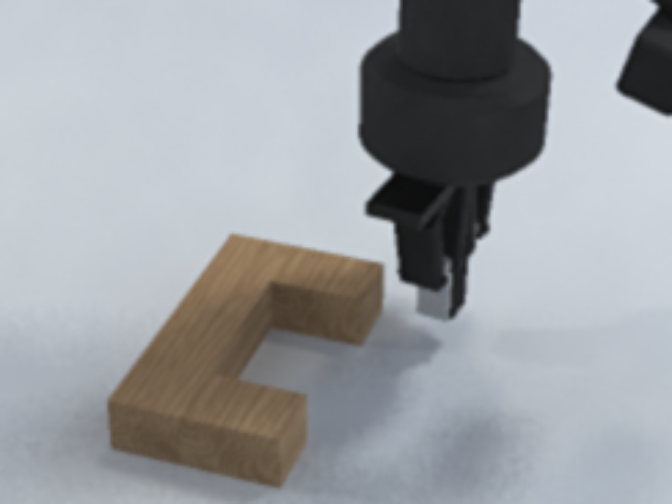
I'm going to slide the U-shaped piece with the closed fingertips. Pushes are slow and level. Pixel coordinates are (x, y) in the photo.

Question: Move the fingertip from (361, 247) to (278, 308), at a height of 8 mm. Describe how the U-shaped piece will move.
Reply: It slides along with almost no turn.
